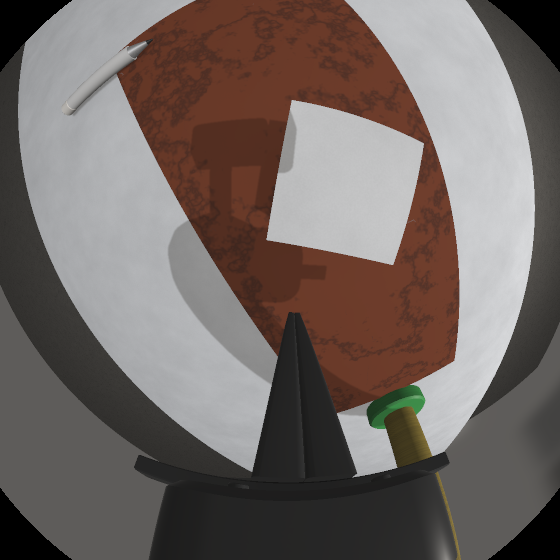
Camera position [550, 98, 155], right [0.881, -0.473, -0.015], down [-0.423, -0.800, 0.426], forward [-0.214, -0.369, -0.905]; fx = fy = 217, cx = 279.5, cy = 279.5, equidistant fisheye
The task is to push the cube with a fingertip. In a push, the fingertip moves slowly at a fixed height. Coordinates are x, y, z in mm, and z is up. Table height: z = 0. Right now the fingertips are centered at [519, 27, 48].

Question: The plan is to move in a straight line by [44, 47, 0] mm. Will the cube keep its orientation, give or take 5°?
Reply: Yes

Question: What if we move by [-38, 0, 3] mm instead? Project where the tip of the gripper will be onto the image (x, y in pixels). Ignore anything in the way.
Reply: [240, 344]

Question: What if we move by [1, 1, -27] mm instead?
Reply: [292, 296]

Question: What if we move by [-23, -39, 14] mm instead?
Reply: [288, 385]

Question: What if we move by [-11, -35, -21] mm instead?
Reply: [298, 341]

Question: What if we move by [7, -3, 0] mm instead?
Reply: [306, 319]
